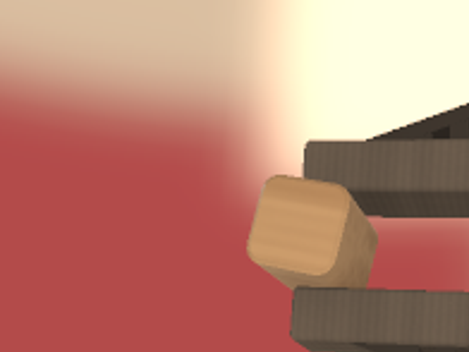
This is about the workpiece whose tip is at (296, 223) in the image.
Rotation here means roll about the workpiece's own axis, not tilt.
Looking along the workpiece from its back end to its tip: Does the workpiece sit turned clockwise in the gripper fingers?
No

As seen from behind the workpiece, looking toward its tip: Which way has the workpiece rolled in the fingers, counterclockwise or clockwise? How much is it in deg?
Counterclockwise, 10°

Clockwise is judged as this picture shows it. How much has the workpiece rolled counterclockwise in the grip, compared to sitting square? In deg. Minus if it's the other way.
-10
